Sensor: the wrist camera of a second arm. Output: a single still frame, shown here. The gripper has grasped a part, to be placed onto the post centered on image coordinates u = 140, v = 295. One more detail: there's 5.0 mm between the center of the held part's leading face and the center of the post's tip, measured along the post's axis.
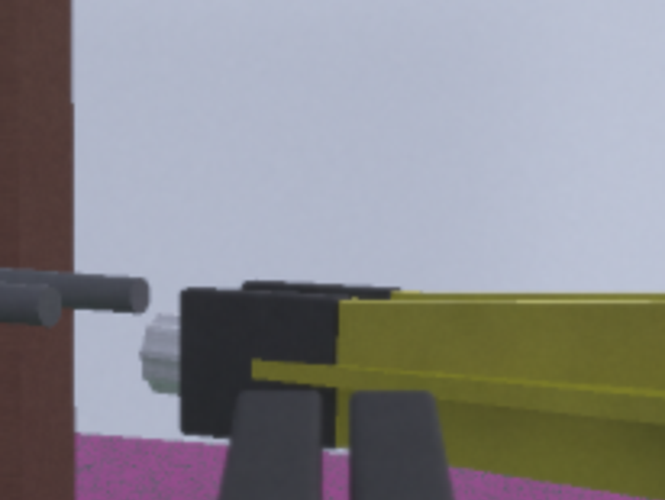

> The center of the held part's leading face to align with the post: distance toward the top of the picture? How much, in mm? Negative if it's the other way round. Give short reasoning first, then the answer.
Leading end at (163, 351), post at (140, 295)
Gap along the axis ≈ 5.0 mm
Pushed straight on, it lands at (140, 349)
Its miss has a component of 53.6 px toward the bottom of the picture
Scale that way ≈ 5.46 px/mm
Offset = 53.6 / 5.46 = 9.8 mm
Final answer: 9.8
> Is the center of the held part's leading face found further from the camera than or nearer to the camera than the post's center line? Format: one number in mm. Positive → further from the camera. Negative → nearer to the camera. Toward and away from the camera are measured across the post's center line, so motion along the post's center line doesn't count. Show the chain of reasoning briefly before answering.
Leading end at (163, 351), post at (140, 295)
Gap along the axis ≈ 5.0 mm
Pushed straight on, it lands at (140, 349)
Its miss has a component of 3.7 px further from the camera
Scale that way ≈ 2.98 px/mm
Offset = 3.7 / 2.98 = 1.2 mm
Final answer: 1.2
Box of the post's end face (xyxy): [130, 277, 150, 314]
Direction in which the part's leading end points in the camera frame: [-0.88, -0.15, 0.45]
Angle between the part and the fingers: 3°
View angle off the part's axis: 56°
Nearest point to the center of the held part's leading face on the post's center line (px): (163, 297)
